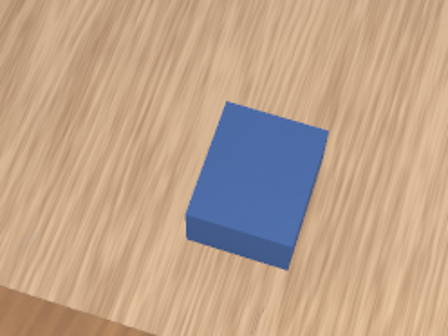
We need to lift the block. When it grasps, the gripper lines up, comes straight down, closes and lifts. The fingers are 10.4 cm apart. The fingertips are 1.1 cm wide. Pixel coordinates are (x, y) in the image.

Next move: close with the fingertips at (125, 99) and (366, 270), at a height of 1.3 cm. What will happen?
It's held firmly, and lifts cleanly.
